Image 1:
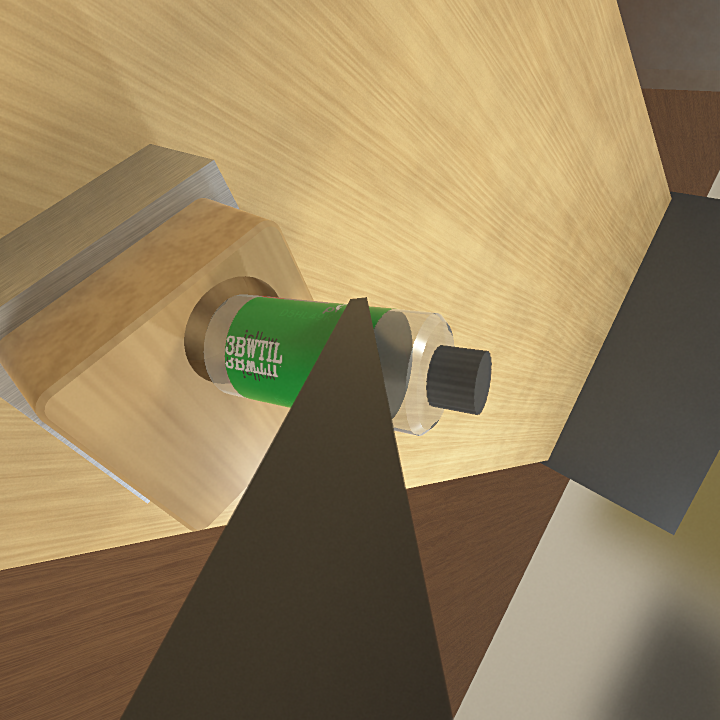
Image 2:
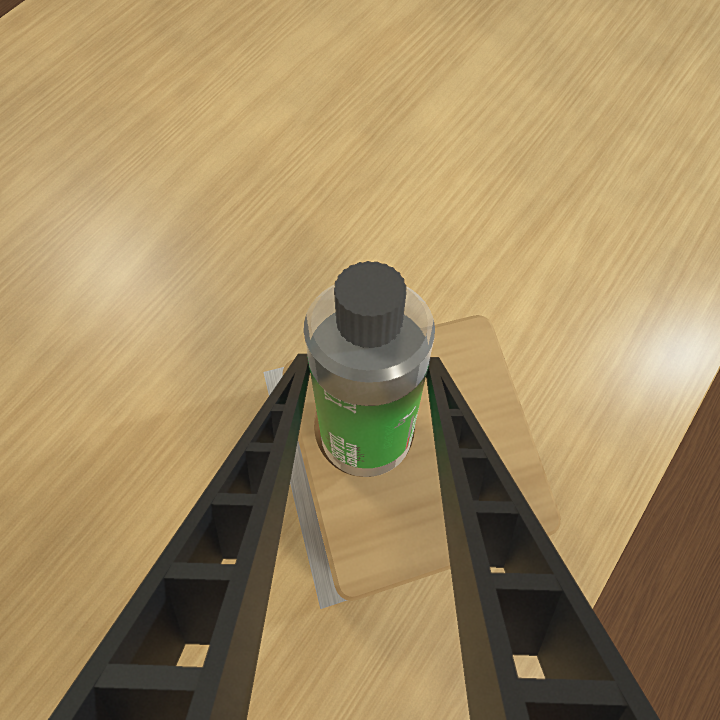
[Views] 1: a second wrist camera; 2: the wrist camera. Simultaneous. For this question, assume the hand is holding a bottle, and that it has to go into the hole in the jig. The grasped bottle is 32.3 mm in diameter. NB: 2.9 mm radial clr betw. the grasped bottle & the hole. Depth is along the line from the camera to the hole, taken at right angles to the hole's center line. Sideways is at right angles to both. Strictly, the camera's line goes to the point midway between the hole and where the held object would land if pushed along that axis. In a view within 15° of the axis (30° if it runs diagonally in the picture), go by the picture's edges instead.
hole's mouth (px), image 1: (237, 331)
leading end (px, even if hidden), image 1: (237, 344)
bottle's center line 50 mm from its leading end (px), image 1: (375, 366)
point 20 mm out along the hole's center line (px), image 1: (273, 353)
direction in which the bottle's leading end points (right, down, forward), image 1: [-0.88, -0.14, 0.45]
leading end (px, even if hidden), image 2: (366, 435)
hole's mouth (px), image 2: (364, 425)
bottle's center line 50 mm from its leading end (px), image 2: (368, 360)
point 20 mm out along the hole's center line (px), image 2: (371, 417)
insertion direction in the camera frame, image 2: [-0.11, 0.25, 0.96]
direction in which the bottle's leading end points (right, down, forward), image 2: [-0.01, 0.54, 0.84]
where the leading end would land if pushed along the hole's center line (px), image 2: (364, 437)
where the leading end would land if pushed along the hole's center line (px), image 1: (226, 337)

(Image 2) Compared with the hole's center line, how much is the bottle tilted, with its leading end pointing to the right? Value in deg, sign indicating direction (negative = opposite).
5

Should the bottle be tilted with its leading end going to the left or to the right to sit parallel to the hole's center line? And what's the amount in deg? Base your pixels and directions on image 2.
left, 5 degrees

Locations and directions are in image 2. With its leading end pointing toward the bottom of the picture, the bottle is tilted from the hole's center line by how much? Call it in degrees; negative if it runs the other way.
18

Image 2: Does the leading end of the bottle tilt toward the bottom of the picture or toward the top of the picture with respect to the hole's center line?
down

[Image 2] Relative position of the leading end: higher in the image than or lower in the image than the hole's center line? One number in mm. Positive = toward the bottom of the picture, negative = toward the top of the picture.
4.5

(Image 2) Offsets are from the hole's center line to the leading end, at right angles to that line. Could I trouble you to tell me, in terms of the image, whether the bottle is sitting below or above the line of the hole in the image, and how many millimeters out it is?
Below, 4.5 mm

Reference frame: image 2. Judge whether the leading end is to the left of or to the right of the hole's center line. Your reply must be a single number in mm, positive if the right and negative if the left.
-0.2

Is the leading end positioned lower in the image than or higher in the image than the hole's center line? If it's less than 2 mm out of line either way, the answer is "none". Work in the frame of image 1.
lower

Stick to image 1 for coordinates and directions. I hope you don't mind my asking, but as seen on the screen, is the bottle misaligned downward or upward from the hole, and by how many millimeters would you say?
Downward, 3.6 mm
